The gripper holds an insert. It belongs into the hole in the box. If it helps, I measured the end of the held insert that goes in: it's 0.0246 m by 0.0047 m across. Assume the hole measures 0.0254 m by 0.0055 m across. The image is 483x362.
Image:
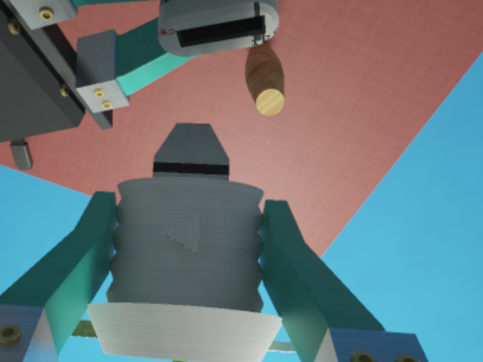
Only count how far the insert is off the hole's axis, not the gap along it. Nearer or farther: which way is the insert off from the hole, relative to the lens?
Farther
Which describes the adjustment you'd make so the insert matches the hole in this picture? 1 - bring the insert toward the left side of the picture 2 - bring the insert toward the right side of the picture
2
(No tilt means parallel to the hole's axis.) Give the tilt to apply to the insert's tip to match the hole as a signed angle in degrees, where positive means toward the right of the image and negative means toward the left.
-2°
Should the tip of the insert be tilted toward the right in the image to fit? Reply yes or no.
no
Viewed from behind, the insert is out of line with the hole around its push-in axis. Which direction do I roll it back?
Counterclockwise
